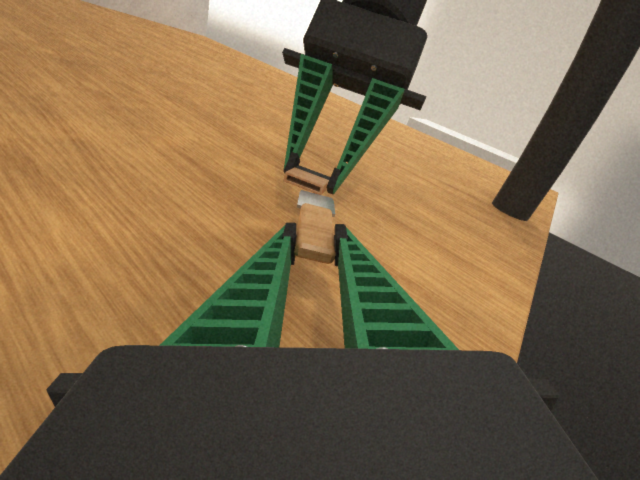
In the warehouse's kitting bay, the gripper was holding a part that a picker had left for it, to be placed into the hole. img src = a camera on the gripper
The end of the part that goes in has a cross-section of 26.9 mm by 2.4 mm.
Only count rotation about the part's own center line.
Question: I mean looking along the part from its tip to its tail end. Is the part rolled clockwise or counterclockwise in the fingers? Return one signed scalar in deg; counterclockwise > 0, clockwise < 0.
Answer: 13
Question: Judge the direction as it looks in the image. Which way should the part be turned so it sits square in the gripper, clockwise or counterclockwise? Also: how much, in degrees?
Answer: Counterclockwise, 13°
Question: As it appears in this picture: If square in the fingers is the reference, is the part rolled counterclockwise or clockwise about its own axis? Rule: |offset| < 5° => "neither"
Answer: Clockwise
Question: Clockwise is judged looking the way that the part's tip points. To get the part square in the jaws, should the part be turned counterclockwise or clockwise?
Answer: Counterclockwise
